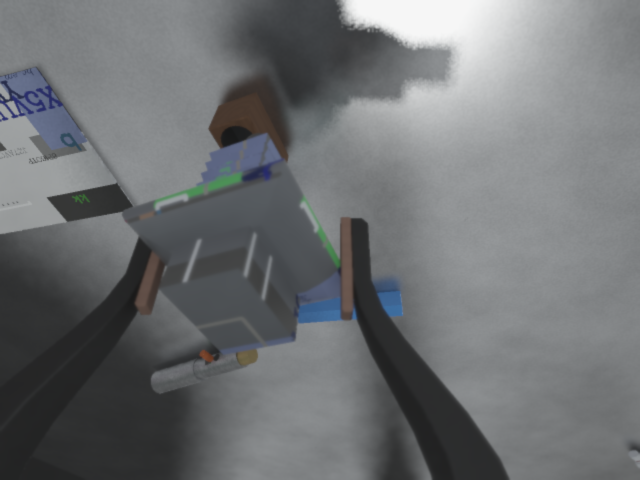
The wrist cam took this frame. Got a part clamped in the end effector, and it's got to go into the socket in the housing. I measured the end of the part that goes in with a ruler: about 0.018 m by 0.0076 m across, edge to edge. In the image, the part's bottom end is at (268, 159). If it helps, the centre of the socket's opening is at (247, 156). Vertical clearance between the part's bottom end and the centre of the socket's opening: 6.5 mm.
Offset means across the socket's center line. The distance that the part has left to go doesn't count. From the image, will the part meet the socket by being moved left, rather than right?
Yes

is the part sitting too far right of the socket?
yes

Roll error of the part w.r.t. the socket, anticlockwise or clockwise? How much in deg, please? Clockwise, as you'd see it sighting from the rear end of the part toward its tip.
Anticlockwise, 1 deg

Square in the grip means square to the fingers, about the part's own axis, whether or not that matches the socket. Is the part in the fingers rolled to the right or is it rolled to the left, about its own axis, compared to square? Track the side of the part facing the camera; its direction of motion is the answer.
Left

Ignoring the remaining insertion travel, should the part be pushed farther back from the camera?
Yes.
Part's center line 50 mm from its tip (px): (232, 306)
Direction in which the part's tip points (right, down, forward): [0.06, -0.70, 0.72]
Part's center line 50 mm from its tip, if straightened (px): (232, 306)
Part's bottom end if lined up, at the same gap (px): (243, 169)
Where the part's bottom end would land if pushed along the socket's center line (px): (272, 146)
